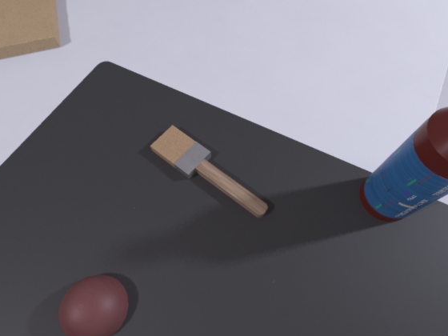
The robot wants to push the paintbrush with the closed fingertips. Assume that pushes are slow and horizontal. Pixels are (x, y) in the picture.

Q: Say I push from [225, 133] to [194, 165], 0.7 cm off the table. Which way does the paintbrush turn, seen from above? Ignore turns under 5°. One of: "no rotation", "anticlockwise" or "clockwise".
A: anticlockwise
